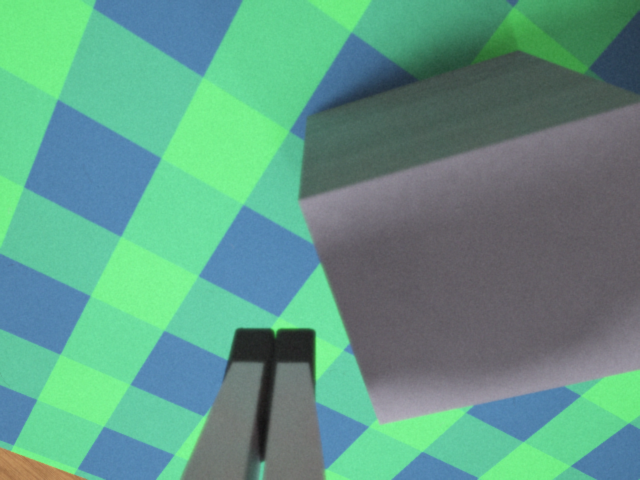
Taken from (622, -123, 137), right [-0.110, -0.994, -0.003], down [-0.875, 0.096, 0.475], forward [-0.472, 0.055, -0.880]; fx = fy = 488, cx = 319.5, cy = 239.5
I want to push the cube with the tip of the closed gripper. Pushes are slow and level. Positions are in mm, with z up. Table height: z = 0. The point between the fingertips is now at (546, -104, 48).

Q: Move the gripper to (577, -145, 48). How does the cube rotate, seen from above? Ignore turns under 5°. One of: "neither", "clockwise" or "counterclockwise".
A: clockwise
